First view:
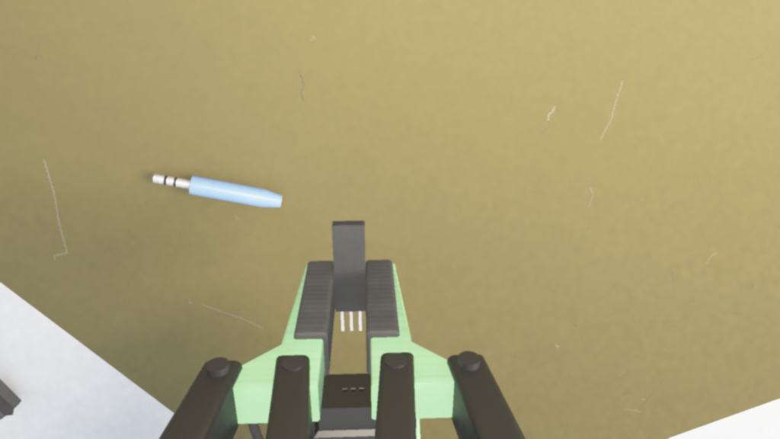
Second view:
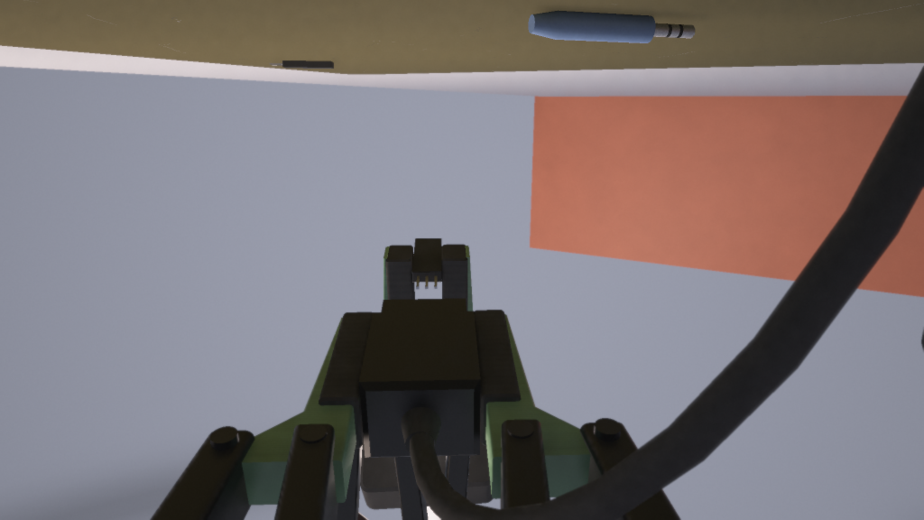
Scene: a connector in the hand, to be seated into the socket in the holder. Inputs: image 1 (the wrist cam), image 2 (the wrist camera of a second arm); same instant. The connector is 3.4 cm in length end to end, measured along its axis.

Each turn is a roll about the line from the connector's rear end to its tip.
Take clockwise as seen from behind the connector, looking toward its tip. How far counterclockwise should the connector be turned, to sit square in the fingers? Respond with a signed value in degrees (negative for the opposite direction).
0.0
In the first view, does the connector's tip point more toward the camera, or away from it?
Away
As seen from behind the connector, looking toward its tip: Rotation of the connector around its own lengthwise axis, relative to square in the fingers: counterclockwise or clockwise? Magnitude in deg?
0.0°
